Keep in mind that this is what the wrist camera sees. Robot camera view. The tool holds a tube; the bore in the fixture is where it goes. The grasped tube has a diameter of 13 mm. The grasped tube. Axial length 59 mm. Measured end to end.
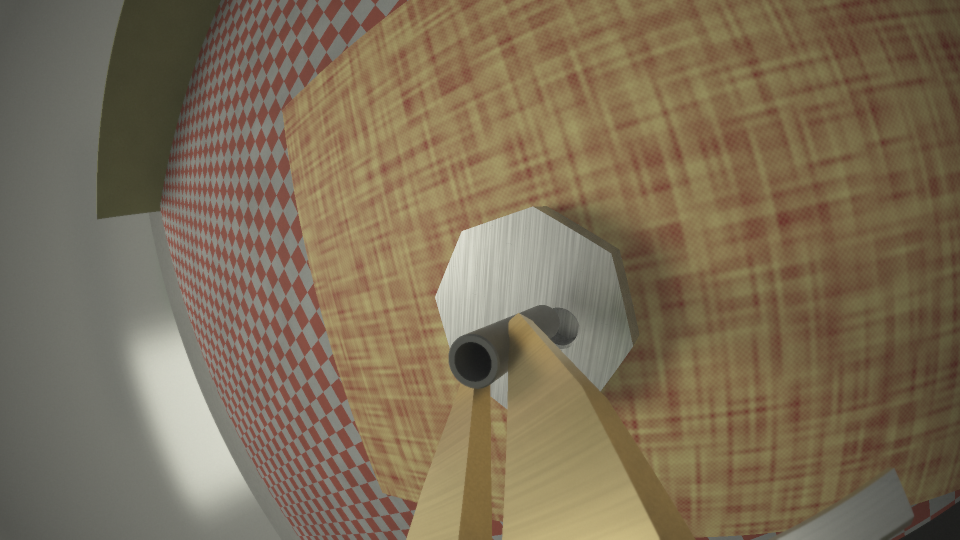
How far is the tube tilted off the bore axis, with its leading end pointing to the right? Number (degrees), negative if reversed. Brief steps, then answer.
Leading end at (542, 322)
50 mm back along its center line: (487, 353)
If it were straight, that would be at (464, 374)
The difference has a component of 22.5 px to the right
At about 3.45 px/mm, that's 22.5 / 3.45 = 6.5 mm
Its rear end leans asin(6.5 / 50) = 7° that way, so its leading end points to the left
So: -7
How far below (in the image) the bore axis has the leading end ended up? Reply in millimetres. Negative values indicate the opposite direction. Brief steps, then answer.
Leading end at (542, 322), bore at (559, 328)
Gap along the axis ≈ 13.3 mm
Pushed straight in, it lands at (555, 313)
Its miss has a component of 14.4 px toward the top of the picture
Scale that way ≈ 2.41 px/mm
Offset = 14.4 / 2.41 = 6.0 mm
So: -6.0
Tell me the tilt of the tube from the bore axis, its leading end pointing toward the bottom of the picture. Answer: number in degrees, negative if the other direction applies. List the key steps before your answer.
Leading end at (542, 322)
50 mm back along its center line: (487, 353)
If it were straight, that would be at (464, 374)
The difference has a component of 24.9 px toward the top of the picture
At about 3.59 px/mm, that's 24.9 / 3.59 = 6.9 mm
Its rear end leans asin(6.9 / 50) = 8° that way, so its leading end points toward the bottom of the picture
So: 8
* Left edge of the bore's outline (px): (542, 325)
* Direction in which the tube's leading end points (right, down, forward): [0.42, -0.04, 0.91]
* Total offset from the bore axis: 6.3 mm
